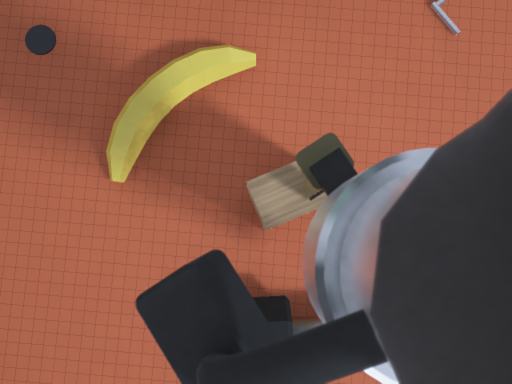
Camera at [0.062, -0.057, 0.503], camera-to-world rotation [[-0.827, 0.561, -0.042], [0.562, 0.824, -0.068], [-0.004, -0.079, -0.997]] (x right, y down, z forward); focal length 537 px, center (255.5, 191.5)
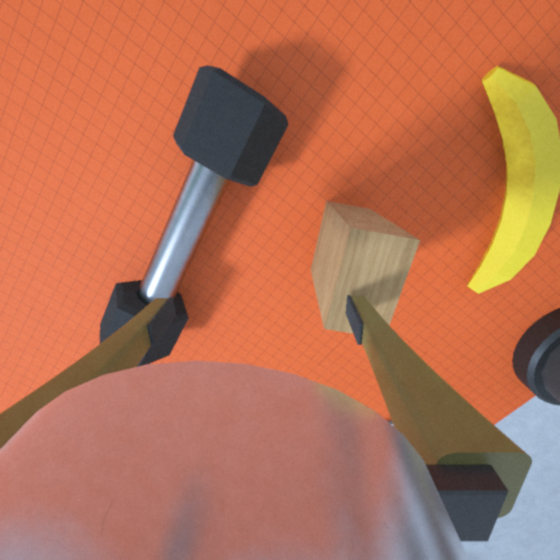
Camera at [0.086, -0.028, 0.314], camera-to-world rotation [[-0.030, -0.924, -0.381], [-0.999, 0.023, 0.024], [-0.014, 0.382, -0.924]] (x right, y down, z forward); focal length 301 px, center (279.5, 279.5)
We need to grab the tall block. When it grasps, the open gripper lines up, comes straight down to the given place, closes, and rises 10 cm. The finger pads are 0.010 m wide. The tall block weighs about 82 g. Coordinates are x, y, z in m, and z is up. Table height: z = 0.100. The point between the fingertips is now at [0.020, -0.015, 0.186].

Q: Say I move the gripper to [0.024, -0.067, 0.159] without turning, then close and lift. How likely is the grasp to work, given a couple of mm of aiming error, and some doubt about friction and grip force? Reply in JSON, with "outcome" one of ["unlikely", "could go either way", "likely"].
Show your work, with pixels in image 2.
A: Open fingertips: [283, 275] and [432, 273]
Their height above the table: 0.059 m
Way in: clear.
The fingers overlap it by 0.025 m from their tips.
Width at the pads: 0.033 m
Once gripped, the pads press on it about 5° from head-on.
Weight: about 82 g
Center of mass: [350, 259], 0.004 m horizontally from the middle of where it's gripped
The pads can hold that.
Answer: {"outcome": "likely"}

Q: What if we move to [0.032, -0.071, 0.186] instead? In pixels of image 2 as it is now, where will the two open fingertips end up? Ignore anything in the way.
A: [290, 282] and [470, 279]

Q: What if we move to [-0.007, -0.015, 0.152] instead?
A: [200, 319] and [333, 318]
